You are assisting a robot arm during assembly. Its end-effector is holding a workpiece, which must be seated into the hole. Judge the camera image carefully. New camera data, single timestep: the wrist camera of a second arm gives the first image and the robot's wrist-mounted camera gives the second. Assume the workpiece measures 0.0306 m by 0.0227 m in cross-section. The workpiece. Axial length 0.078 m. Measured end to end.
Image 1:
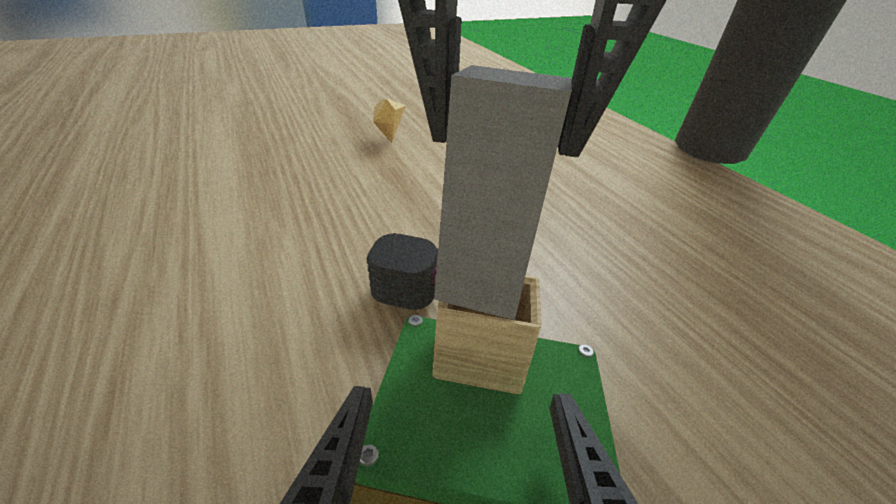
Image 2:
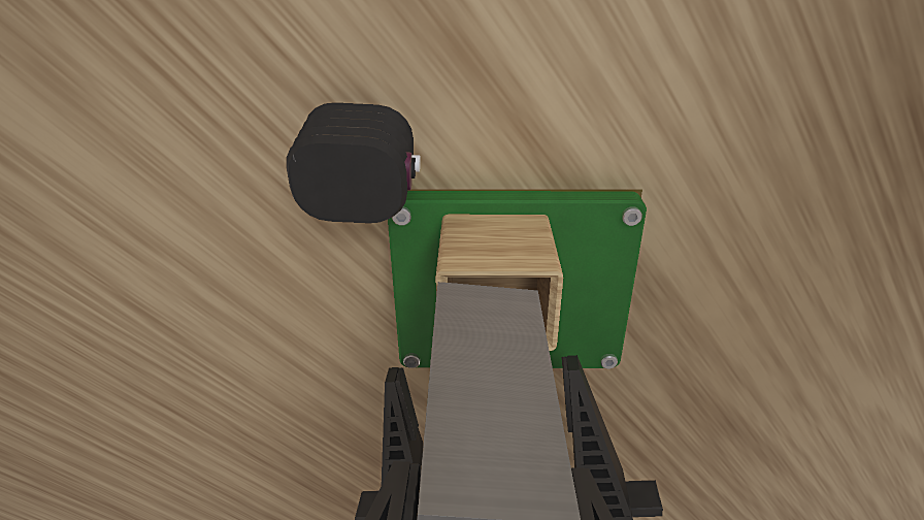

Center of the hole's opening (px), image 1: x=491, y=292
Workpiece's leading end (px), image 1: x=479, y=291
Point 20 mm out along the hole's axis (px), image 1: x=499, y=250
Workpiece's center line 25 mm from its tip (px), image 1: x=488, y=237
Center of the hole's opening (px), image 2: x=498, y=312
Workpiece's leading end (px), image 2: x=483, y=316
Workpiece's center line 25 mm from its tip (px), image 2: x=485, y=370
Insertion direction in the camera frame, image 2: [0.01, -0.50, 0.86]
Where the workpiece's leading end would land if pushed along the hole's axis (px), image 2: x=483, y=315
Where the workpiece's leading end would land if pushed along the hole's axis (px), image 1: x=479, y=291

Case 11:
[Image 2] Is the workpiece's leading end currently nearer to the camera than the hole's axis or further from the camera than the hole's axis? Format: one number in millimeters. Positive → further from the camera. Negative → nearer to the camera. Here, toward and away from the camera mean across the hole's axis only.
+0.8

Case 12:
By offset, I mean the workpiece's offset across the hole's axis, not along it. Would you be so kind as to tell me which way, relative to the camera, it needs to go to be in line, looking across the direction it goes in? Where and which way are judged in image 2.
Toward the camera

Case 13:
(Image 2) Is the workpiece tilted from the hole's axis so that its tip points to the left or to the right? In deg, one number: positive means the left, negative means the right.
0

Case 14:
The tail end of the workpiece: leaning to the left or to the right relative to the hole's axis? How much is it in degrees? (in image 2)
0°

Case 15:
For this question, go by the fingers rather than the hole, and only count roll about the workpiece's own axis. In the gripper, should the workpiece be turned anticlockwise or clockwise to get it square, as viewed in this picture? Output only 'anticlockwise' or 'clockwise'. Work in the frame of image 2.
anticlockwise

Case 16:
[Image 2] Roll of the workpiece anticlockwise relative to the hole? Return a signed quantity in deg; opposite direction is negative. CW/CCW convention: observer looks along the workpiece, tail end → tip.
-6

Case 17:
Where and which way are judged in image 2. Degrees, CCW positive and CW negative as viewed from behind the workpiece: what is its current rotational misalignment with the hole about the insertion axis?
-6°
